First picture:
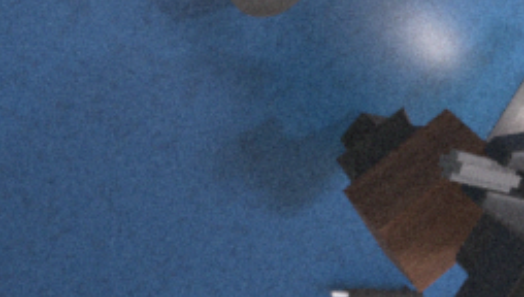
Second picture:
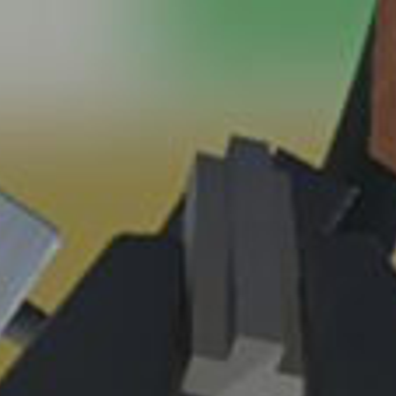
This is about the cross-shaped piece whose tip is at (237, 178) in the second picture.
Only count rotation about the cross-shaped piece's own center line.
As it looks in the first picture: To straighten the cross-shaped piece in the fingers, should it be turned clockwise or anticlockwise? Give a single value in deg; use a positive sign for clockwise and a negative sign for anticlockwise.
16.1
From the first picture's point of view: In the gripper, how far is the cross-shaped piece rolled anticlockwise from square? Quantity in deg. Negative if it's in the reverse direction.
16.1
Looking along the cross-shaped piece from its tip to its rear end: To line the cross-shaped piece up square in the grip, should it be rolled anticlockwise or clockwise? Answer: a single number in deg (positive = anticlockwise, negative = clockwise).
-16.1
